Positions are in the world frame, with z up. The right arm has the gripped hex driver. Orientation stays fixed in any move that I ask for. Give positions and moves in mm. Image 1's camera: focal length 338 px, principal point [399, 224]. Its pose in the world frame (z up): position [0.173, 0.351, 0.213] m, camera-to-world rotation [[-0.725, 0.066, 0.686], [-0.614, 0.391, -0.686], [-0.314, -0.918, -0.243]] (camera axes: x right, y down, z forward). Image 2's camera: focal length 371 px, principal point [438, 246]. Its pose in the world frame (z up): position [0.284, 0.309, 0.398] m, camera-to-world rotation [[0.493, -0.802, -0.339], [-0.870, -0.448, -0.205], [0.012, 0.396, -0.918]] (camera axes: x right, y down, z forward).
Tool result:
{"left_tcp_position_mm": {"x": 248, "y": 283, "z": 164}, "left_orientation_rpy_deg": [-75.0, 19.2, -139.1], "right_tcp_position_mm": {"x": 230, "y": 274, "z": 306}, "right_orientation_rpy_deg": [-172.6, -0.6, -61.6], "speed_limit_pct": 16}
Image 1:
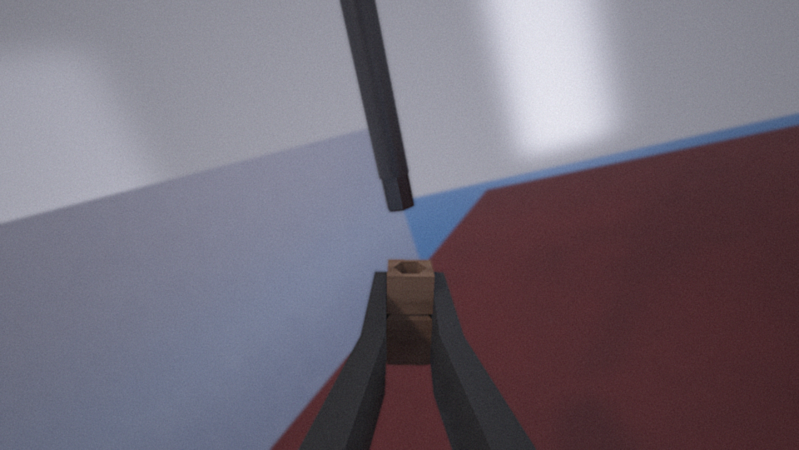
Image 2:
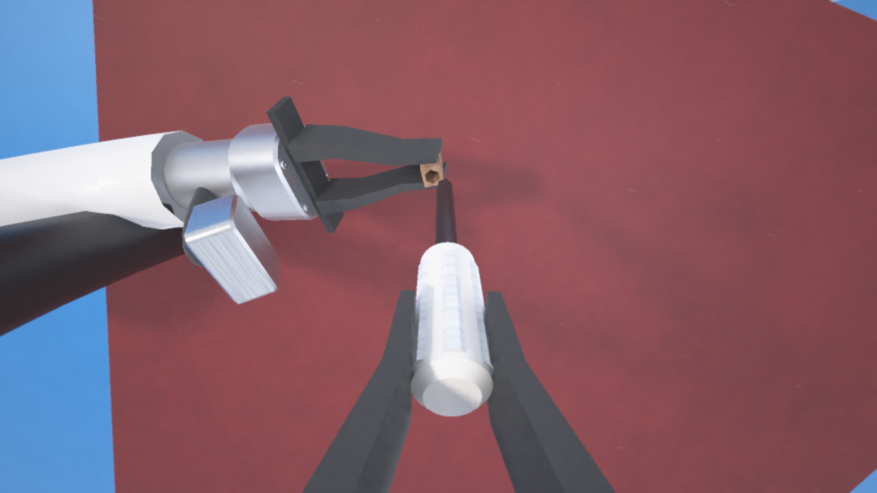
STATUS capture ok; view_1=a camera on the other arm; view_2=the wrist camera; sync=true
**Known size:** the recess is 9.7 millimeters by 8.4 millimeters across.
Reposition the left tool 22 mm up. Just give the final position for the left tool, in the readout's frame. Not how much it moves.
{"x": 248, "y": 283, "z": 186}
